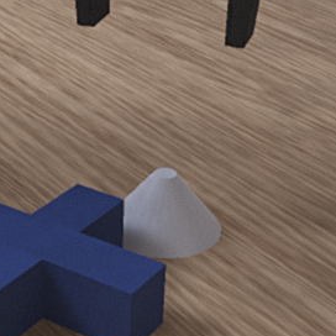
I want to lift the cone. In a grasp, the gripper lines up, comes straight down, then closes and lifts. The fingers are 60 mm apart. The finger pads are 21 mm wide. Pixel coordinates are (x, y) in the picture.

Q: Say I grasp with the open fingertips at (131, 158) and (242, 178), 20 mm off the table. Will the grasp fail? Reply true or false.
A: true
